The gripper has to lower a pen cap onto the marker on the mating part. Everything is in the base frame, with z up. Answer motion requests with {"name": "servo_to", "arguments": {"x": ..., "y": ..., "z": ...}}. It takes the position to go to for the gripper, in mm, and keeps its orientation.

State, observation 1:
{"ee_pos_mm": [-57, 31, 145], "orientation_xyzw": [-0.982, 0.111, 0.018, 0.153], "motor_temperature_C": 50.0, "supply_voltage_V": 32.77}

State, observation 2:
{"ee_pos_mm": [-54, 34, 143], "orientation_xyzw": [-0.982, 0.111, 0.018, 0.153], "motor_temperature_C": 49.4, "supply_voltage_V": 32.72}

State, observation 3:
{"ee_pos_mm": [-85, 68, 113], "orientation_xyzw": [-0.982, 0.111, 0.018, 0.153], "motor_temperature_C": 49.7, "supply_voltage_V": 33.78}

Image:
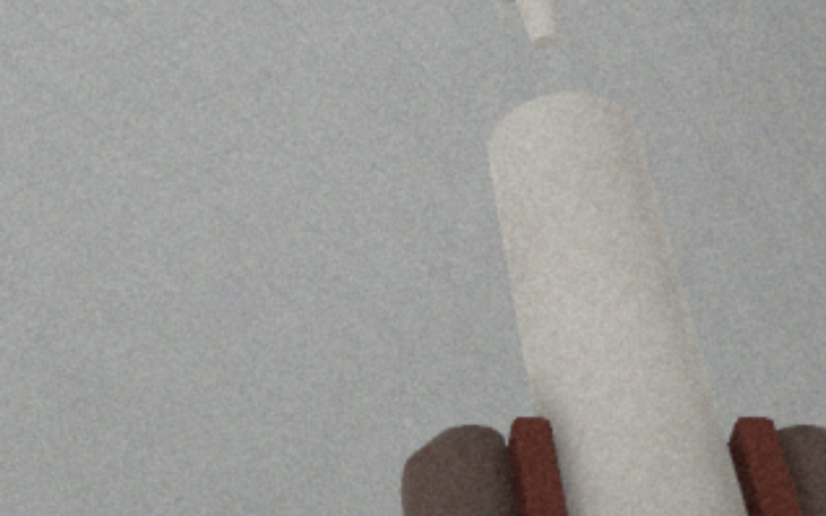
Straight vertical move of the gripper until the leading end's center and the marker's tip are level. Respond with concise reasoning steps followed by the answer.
Now at [-85, 68, 113]
Move by [0, 0, -8]
x: -85 + 0 = -85
y: 68 + 0 = 68
z: 113 - 8 = 105
Answer: {"name": "servo_to", "arguments": {"x": -85, "y": 68, "z": 105}}
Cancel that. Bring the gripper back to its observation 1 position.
{"name": "servo_to", "arguments": {"x": -57, "y": 31, "z": 145}}
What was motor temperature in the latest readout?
49.7 C
